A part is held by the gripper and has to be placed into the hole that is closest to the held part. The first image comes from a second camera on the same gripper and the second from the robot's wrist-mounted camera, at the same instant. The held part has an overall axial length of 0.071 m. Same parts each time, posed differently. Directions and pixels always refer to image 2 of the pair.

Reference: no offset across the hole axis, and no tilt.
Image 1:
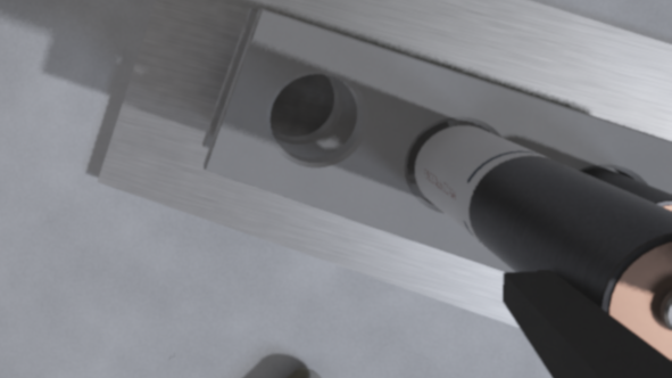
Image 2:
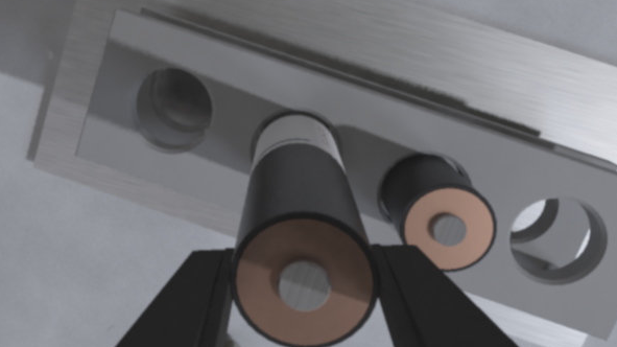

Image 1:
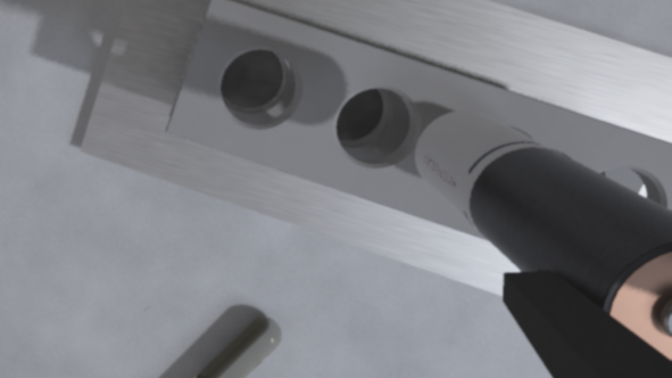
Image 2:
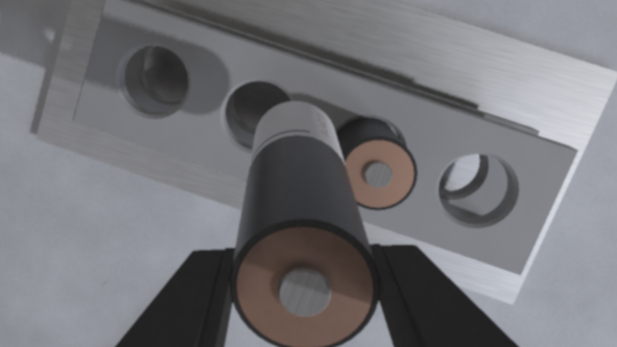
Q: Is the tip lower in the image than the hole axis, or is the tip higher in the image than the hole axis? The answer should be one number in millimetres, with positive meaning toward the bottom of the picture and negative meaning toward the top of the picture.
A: 0.1
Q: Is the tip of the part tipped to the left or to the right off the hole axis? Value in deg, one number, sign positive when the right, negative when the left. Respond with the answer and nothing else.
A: -0.3
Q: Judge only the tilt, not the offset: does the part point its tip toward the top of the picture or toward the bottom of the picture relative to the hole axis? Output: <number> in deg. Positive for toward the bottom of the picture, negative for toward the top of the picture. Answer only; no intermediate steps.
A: -3.9
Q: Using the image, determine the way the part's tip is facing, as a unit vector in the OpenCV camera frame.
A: [0.11, -0.23, 0.97]

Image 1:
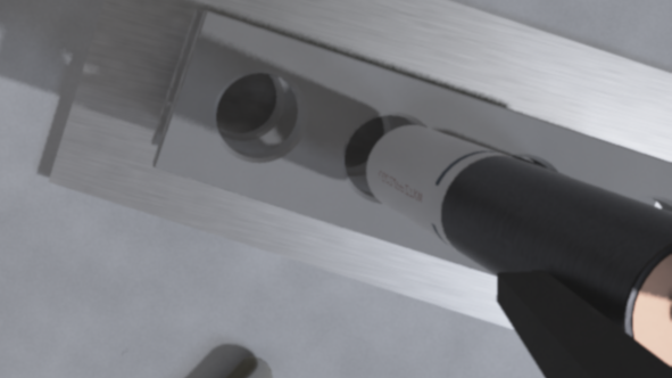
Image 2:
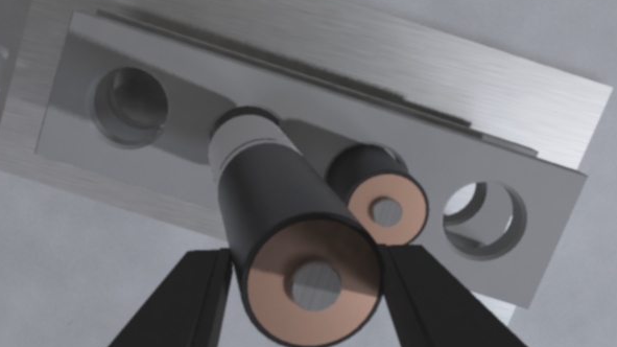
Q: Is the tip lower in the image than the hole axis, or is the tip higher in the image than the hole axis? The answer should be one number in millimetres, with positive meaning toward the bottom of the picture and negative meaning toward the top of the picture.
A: -0.5
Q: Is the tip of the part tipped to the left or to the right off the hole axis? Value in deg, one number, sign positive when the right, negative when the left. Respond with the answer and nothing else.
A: -6.7
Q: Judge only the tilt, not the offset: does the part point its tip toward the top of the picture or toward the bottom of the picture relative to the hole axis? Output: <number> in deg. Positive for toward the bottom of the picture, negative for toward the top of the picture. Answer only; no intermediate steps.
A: -0.1
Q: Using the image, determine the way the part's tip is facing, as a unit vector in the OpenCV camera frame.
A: [-0.09, -0.17, 0.98]
